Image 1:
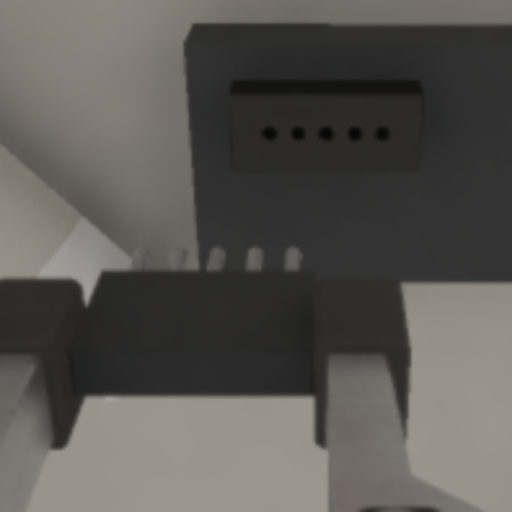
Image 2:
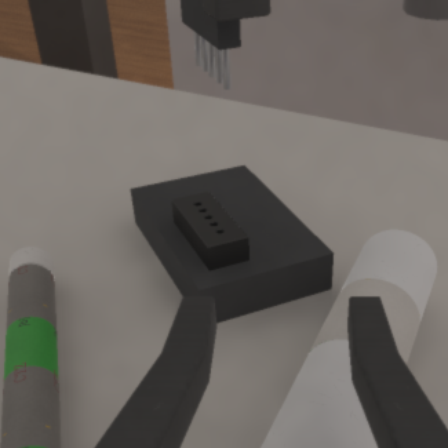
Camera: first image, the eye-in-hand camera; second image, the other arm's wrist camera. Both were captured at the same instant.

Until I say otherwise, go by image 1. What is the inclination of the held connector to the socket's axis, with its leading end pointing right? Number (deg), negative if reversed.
0
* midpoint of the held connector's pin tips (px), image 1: [217, 253]
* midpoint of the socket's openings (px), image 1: [326, 134]
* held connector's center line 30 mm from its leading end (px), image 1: [192, 372]
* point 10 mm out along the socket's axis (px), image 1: [326, 153]
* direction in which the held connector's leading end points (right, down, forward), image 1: [-0.01, -0.50, 0.87]
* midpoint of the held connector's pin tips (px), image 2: [212, 76]
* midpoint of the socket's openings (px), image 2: [208, 217]
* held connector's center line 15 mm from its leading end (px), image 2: [209, 17]
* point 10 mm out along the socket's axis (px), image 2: [206, 190]
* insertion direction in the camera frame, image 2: [-0.02, 0.77, 0.64]
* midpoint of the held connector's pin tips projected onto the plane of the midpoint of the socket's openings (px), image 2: [222, 238]
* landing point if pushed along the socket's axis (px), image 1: [244, 129]
